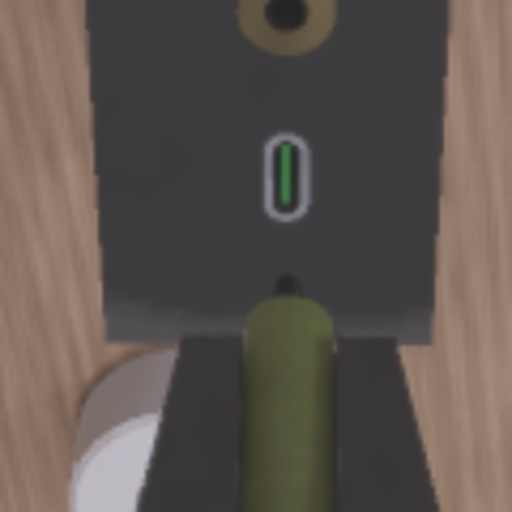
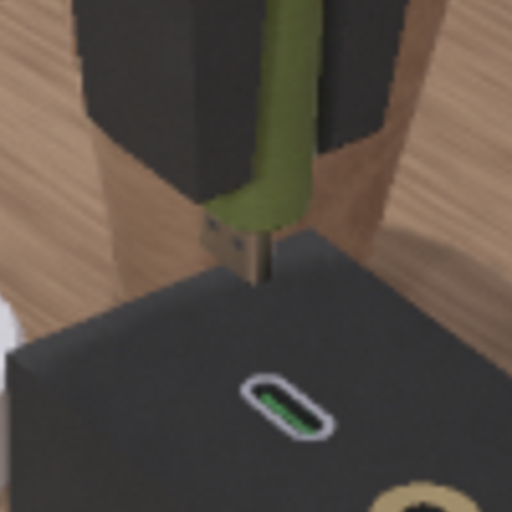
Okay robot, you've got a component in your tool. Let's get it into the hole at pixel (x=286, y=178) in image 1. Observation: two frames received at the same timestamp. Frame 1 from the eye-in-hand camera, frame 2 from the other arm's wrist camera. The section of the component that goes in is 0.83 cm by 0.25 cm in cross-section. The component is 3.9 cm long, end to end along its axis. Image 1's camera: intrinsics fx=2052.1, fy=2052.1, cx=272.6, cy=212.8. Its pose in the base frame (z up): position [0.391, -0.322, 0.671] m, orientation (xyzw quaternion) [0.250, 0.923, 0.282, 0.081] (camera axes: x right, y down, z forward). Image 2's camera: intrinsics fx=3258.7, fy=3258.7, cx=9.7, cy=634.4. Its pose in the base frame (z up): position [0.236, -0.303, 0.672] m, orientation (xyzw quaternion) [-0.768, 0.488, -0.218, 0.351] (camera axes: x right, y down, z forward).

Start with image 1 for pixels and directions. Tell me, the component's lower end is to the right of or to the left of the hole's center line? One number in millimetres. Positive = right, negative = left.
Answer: 0.3
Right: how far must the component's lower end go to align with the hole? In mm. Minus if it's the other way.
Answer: -0.3
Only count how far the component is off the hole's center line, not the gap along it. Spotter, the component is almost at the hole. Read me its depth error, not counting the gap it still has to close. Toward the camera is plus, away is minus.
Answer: -7.6 mm
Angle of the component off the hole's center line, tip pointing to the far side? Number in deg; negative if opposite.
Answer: 0
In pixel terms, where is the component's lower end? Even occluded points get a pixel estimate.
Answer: (288, 307)
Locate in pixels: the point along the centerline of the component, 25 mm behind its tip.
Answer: (288, 482)
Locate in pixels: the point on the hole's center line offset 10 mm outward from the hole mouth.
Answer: (285, 236)
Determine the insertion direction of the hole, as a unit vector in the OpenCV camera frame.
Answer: [0.01, -0.56, 0.83]
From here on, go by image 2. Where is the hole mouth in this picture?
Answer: (287, 408)
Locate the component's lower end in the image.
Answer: (235, 261)
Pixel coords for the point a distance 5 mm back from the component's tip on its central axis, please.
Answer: (237, 212)
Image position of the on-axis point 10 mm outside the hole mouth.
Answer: (293, 312)
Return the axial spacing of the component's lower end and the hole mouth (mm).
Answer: 11.0 mm
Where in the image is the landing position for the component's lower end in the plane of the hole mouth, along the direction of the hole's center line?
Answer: (230, 365)
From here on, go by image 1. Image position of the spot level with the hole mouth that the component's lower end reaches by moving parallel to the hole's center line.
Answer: (289, 241)
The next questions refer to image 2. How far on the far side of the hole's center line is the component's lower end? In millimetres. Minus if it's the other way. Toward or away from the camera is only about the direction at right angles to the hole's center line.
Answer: 5.7
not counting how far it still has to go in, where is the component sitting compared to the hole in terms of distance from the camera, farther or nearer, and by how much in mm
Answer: farther, 5.7 mm
